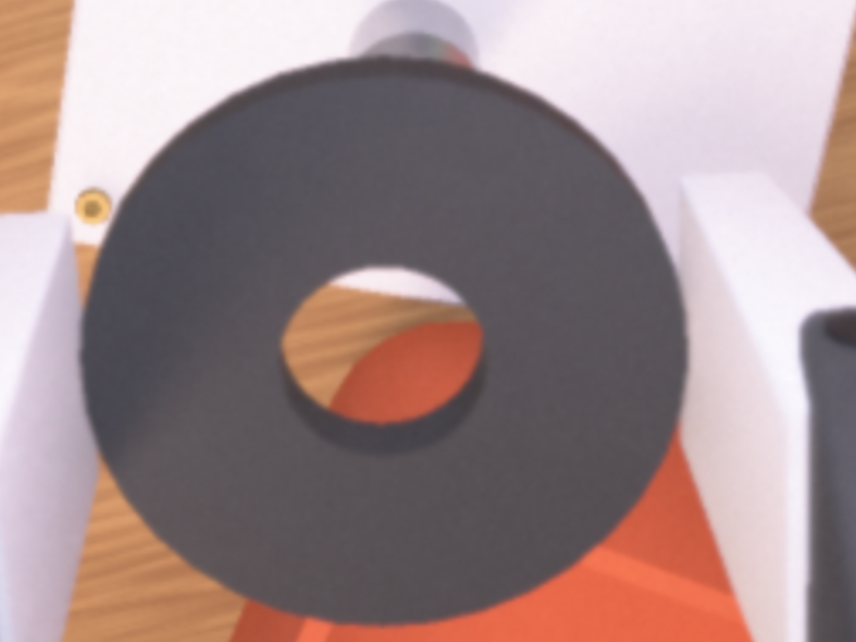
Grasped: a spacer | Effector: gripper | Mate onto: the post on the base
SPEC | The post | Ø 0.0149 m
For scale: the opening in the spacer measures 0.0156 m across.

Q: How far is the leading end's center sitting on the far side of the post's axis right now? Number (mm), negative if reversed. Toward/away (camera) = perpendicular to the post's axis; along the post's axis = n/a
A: 1.3
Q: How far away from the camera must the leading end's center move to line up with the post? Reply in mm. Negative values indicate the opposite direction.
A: -1.3
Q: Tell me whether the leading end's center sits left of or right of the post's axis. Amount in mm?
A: Left, 2.6 mm
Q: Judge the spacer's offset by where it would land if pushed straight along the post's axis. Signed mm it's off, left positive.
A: 2.6 mm
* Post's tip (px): (413, 105)
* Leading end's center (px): (381, 332)
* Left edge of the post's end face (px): (359, 104)
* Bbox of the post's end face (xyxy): [359, 53, 467, 156]
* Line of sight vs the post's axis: 18.6°
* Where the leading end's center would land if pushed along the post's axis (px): (389, 116)
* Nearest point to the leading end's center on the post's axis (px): (415, 317)
